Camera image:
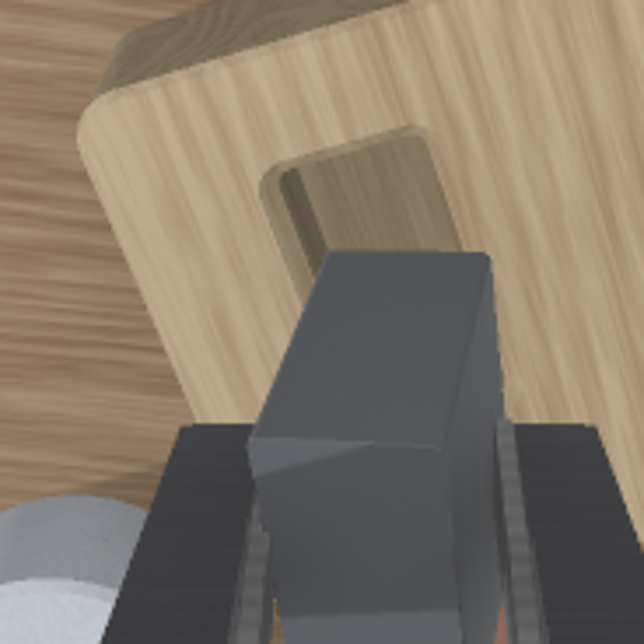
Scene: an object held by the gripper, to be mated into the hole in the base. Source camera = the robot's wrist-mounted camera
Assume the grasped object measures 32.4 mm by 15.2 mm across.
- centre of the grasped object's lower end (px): (423, 395)
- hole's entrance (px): (395, 294)
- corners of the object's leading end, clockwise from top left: (324, 248), (491, 250), (515, 530), (364, 522)
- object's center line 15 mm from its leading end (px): (393, 505)
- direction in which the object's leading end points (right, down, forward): [0.19, -0.47, 0.86]
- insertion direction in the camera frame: [0.00, -0.40, 0.92]
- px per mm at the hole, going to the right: 9.1
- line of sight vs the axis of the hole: 30°
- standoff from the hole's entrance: 25.6 mm
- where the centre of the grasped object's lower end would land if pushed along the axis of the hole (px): (418, 264)
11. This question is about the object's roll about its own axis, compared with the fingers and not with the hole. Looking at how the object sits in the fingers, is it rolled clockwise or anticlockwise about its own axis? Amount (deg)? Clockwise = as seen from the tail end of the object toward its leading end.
6° anticlockwise
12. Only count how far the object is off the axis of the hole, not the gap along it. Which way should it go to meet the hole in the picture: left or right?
Left
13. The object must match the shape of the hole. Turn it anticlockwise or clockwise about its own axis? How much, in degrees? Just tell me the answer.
12° anticlockwise
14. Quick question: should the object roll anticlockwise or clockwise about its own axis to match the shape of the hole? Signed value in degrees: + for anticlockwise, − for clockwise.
12
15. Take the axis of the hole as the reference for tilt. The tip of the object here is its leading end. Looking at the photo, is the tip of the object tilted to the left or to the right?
To the right.
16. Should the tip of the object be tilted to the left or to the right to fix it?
The tip should be tilted to the left.
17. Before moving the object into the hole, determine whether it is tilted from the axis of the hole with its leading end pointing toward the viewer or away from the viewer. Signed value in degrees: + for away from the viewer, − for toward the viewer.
-5
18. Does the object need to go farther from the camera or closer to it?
Farther from the camera, by 3.7 mm.
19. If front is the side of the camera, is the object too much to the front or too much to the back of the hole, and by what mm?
Too much to the front, 3.7 mm.
